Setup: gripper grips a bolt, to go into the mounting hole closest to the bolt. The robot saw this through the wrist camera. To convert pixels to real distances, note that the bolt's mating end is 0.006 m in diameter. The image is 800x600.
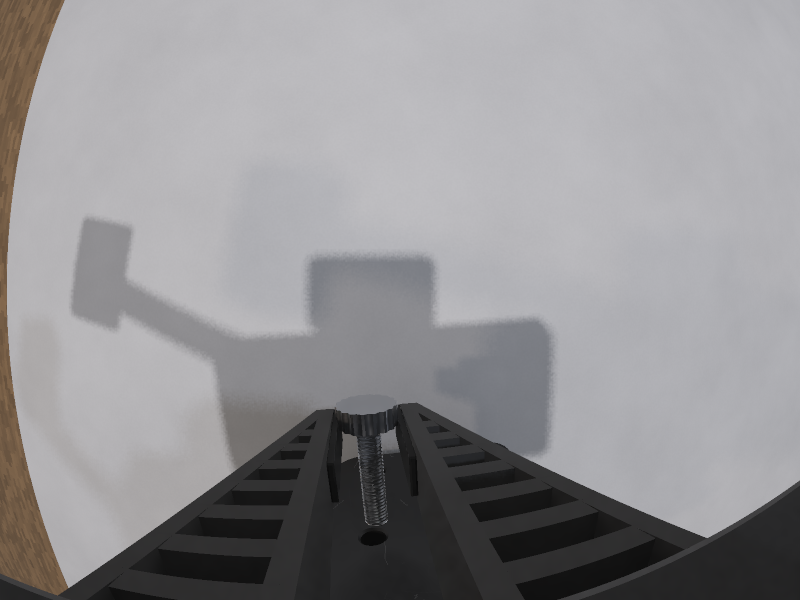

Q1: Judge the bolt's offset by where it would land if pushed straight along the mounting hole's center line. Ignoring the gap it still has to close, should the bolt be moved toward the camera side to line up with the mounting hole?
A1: No
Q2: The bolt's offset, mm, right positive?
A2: 1.6 mm
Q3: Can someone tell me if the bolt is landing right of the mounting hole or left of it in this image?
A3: It's landing right of it.
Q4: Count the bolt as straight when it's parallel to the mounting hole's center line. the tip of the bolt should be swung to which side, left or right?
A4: right
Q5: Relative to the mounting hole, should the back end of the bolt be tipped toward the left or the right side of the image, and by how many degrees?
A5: Toward the left side, 2.8 degrees
